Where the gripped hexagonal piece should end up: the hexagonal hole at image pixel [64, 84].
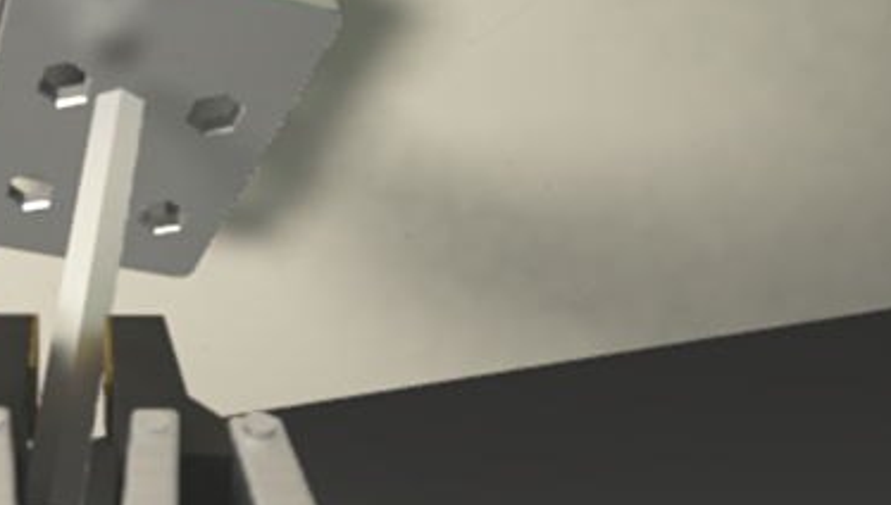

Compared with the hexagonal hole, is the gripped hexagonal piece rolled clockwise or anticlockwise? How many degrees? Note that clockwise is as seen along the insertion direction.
anticlockwise, 14°
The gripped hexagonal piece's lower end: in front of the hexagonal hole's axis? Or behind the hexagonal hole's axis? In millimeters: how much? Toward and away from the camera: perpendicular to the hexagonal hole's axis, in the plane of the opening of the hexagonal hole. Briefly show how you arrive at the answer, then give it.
Tip at [120, 107], hexagonal hole at [64, 84]
Gap along the axis ≈ 9.2 mm
Pushed straight in, it lands at [120, 76]
Its miss has a component of 8.3 px toward the viewer
Scale that way ≈ 3.55 px/mm
Offset = 8.3 / 3.55 = 2.3 mm
=> in front, 2.3 mm
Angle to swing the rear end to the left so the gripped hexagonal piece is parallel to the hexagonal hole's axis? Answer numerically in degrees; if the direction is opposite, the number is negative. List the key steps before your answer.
Tip at [120, 107]
50 mm back along its center line: [84, 316]
If it were straight, that would be at [121, 304]
The difference has a component of 36.6 px to the left
At about 5.6 px/mm, that's 36.6 / 5.6 = 6.5 mm
Its rear end leans asin(6.5 / 50) = 7° that way, so its tip points to the right
=> -7
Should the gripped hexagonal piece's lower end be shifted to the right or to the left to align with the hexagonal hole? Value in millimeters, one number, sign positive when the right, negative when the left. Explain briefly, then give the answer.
Tip at [120, 107], hexagonal hole at [64, 84]
Gap along the axis ≈ 9.2 mm
Pushed straight in, it lands at [120, 76]
Its miss has a component of 55.5 px to the right
Scale that way ≈ 4.67 px/mm
Offset = 55.5 / 4.67 = 11.9 mm
=> -11.9
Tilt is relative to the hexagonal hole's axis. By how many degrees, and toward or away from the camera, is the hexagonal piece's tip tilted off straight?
6 degrees, toward the camera.
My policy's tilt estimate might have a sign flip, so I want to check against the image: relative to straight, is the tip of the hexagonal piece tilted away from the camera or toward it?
The tip is tilted toward the camera.
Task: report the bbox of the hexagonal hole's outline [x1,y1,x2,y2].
[39, 64, 89, 103]
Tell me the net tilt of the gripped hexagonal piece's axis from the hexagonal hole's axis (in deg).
9°
